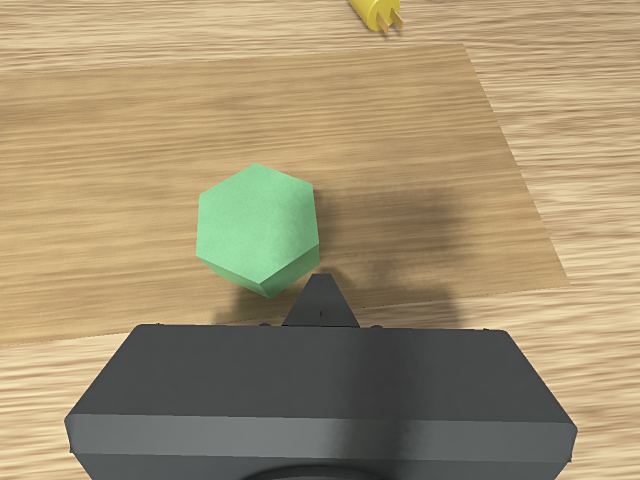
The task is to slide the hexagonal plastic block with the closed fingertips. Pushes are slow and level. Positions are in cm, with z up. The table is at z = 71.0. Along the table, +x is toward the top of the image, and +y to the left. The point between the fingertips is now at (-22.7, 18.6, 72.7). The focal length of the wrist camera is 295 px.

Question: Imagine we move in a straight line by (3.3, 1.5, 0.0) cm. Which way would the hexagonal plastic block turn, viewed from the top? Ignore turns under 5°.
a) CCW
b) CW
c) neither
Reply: a

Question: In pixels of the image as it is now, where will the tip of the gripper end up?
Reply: (293, 224)

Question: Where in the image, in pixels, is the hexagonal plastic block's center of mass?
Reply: (262, 231)
